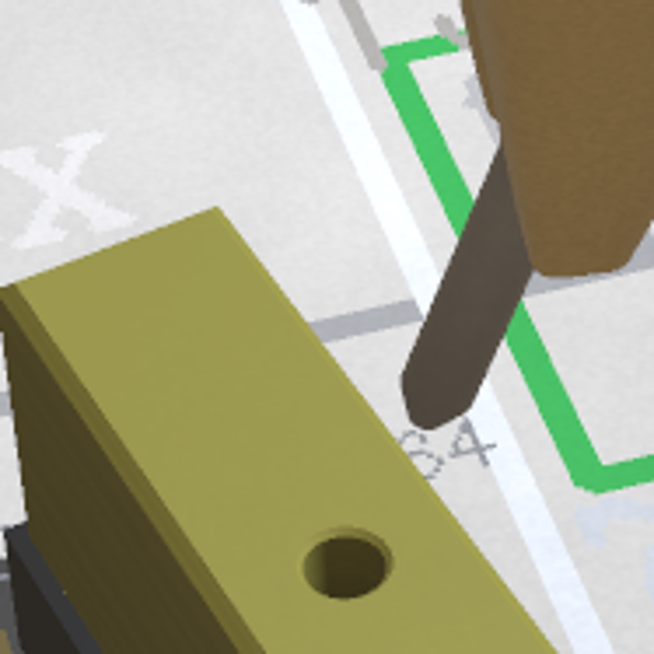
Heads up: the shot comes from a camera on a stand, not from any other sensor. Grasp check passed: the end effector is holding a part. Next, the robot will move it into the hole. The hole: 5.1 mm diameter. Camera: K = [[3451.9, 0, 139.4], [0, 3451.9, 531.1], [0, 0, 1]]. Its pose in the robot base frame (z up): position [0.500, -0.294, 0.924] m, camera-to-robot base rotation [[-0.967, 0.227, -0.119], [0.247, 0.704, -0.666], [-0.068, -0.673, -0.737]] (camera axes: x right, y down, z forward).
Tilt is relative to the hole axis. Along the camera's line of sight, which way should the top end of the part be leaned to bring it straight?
Away from the camera
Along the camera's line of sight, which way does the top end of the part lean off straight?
Toward the camera
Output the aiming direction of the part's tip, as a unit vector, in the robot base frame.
[0.23, -0.18, -0.96]
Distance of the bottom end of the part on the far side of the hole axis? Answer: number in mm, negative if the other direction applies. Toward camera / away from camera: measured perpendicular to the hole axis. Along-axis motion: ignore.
+9.9
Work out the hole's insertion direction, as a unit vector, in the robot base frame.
[0.00, 0.00, -1.00]
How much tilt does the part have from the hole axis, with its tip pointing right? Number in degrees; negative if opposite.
-16
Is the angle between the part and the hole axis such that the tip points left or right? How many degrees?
left, 16 degrees
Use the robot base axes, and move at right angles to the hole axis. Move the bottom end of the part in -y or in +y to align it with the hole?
+y
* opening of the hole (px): (344, 563)
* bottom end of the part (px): (425, 415)
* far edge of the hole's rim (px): (343, 532)
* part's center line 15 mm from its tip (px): (493, 262)
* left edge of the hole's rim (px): (302, 563)
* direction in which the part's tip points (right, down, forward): [-0.20, 0.57, 0.80]
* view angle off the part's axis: 41 degrees
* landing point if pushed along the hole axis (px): (425, 443)
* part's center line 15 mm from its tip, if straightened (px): (423, 237)
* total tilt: 17 degrees
